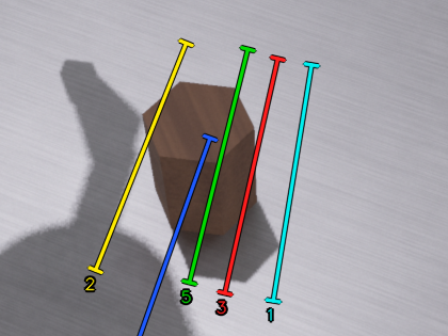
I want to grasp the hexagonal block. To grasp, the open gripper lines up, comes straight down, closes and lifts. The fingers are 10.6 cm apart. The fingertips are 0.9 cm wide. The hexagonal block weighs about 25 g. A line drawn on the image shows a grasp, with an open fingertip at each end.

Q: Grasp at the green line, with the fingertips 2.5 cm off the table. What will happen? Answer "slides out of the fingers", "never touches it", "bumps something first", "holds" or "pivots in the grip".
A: holds
